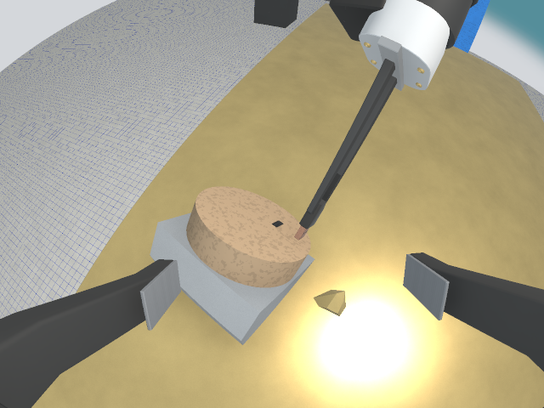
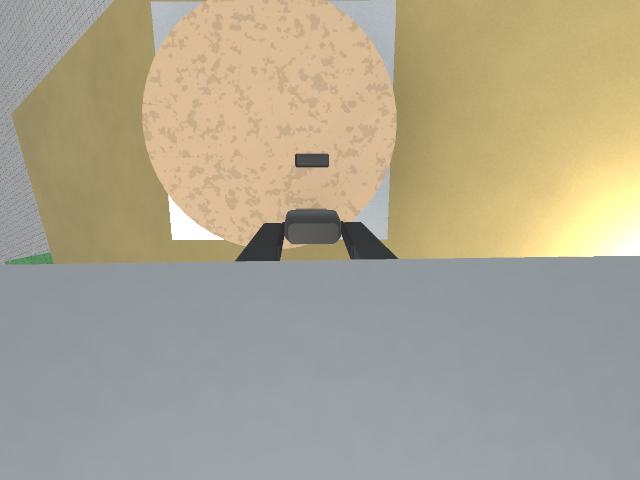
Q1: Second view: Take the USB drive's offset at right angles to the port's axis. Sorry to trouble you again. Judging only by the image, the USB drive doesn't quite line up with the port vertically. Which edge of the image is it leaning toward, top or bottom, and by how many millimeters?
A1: Bottom, 20 mm
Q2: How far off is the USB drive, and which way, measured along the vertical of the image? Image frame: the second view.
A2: 20 mm toward the bottom
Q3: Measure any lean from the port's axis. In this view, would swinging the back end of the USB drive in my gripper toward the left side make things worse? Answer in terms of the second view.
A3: No
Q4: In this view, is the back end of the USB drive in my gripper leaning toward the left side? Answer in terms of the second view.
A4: No
